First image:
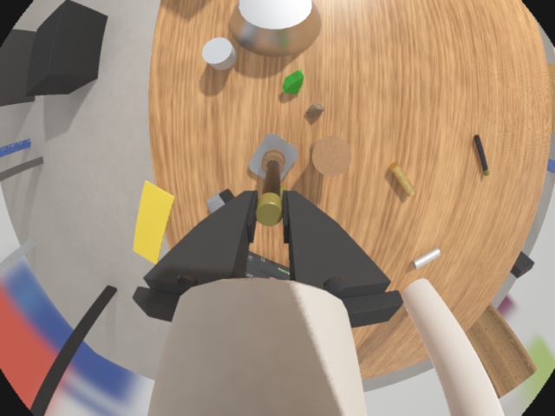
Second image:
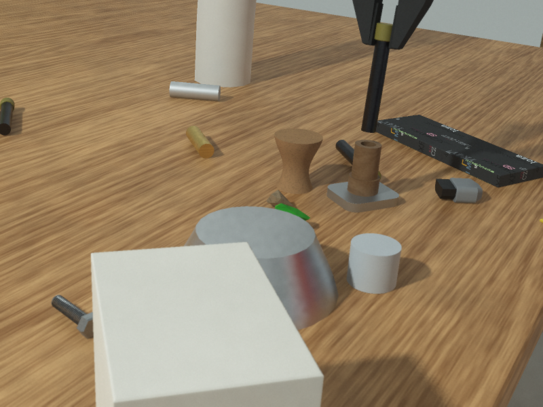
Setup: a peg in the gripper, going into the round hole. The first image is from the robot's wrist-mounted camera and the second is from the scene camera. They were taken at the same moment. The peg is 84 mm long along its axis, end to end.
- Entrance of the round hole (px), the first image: [273, 166]
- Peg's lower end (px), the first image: [273, 166]
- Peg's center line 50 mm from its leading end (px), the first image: [271, 188]
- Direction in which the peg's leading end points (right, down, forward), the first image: [0.01, -0.48, 0.88]
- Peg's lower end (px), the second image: [368, 130]
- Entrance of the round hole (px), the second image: [368, 144]
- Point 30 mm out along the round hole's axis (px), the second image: [372, 108]
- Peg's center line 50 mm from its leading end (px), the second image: [378, 68]
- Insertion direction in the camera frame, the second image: [-0.07, 0.92, 0.40]
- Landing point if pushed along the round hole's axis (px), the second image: [366, 144]
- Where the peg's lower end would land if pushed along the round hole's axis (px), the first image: [273, 164]

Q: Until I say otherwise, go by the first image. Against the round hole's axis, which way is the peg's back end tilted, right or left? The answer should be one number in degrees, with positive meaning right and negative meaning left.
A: -1

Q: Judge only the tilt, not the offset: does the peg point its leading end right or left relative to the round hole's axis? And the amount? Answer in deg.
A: Right, 1°

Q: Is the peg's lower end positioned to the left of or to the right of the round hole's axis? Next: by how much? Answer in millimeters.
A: Right, 0.6 mm

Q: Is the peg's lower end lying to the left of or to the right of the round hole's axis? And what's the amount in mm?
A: Right, 0.6 mm

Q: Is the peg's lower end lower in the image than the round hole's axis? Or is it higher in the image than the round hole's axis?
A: Higher

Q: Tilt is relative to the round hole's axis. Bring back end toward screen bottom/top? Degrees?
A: Toward screen top, 6°

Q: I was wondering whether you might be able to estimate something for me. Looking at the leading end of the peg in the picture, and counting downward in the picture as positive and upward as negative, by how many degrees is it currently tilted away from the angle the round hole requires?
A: -6°
